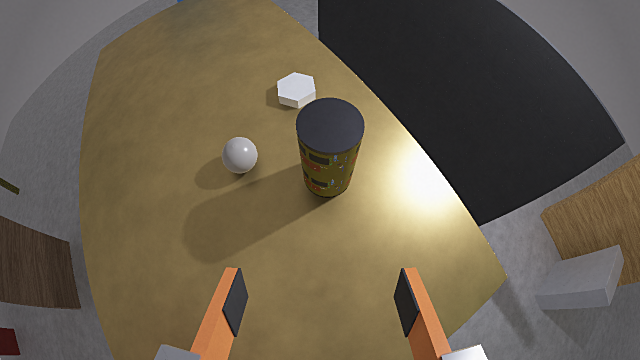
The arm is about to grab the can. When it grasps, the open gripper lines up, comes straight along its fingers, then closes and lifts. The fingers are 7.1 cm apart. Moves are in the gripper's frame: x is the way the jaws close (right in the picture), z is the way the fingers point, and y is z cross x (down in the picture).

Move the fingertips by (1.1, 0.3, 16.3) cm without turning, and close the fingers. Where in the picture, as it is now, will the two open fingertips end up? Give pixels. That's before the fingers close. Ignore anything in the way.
(298, 170) and (364, 170)

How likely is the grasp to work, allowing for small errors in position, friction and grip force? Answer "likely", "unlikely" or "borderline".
unlikely

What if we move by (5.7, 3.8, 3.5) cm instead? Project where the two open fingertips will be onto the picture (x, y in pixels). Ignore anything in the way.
(352, 285) and (447, 276)

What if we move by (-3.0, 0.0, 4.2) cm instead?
(218, 230) and (330, 234)

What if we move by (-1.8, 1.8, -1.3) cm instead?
(212, 320) and (357, 329)

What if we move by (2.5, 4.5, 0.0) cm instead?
(303, 335) and (421, 327)
